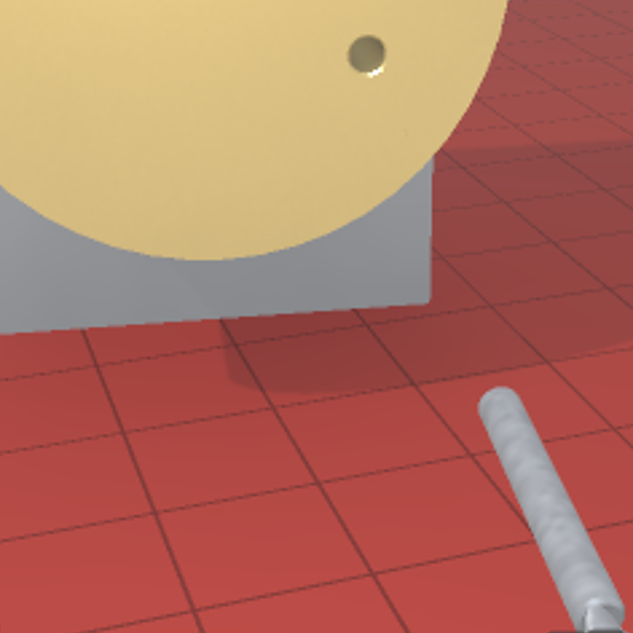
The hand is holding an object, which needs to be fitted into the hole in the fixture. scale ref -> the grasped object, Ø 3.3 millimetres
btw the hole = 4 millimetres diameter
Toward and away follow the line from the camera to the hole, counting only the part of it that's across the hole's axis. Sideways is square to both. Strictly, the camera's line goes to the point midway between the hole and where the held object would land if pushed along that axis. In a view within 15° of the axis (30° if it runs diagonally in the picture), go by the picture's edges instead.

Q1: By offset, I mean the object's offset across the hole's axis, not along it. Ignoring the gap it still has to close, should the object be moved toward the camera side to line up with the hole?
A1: Yes

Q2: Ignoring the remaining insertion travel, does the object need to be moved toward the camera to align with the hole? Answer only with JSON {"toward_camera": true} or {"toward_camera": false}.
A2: {"toward_camera": true}

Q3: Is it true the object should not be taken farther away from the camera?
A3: Yes

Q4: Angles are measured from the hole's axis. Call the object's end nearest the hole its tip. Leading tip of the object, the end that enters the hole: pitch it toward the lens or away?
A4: Away
